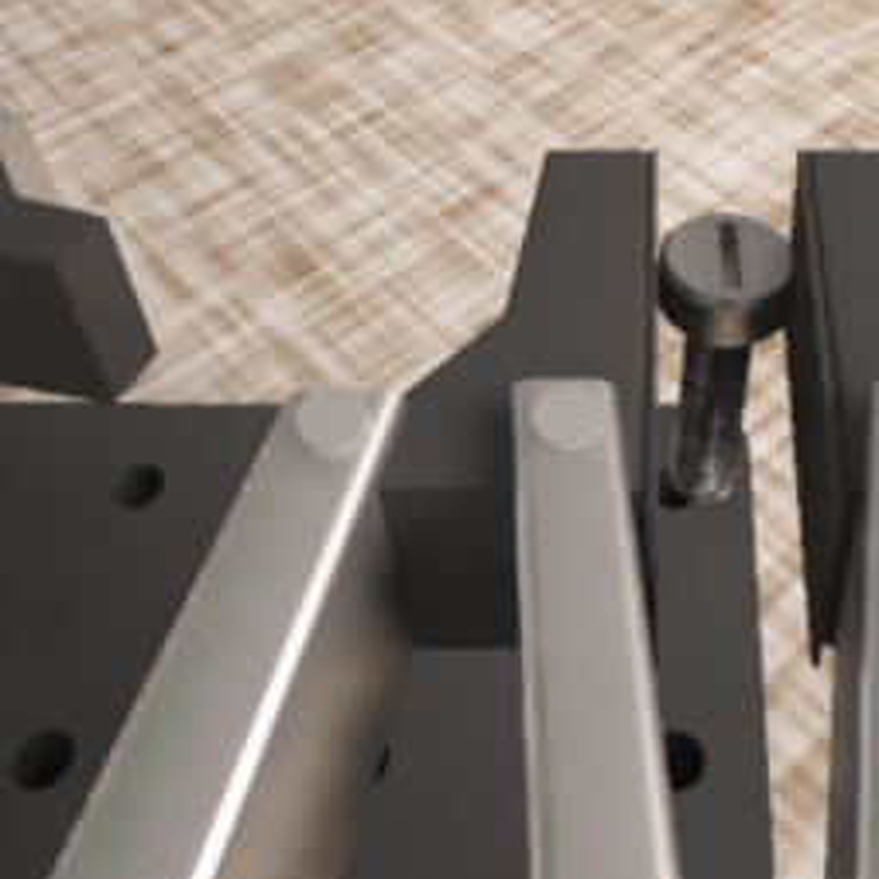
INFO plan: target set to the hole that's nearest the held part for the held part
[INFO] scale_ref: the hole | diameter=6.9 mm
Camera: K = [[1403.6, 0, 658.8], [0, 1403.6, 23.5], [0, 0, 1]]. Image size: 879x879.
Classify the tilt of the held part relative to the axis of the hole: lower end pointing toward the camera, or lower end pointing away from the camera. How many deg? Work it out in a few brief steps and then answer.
Lower end at (702, 476)
20 mm back along its center line: (722, 317)
If it were straight, that would be at (706, 328)
The difference has a component of 12.5 px away from the camera
At about 9.32 px/mm, that's 12.5 / 9.32 = 1.3 mm
Its rear end leans asin(1.3 / 20) = 4° that way, so its lower end points toward the camera
=> Toward, 4 deg
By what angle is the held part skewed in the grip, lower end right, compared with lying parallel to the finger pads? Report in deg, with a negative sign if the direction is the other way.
-4
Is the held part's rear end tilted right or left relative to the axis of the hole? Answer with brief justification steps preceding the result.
Lower end at (702, 476)
20 mm back along its center line: (722, 317)
If it were straight, that would be at (706, 328)
The difference has a component of 15.0 px right
At about 12.11 px/mm, that's 15.0 / 12.11 = 1.2 mm
Its rear end leans asin(1.2 / 20) = 3° that way, so its lower end points left
=> Right
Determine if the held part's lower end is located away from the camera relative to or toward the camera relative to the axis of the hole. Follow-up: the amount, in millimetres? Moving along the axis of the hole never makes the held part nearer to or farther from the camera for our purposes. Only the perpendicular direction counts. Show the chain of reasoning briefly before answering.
Lower end at (702, 476), hole at (675, 760)
Gap along the axis ≈ 54.7 mm
Pushed straight in, it lands at (693, 766)
Its miss has a component of 4.7 px toward the camera
Scale that way ≈ 8.93 px/mm
Offset = 4.7 / 8.93 = 0.5 mm
=> Toward, 0.5 mm
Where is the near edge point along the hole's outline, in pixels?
(674, 792)
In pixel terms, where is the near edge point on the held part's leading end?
(702, 502)
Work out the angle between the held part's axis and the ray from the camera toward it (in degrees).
39 deg
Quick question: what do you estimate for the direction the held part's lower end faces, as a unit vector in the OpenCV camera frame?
[-0.06, 0.84, 0.55]
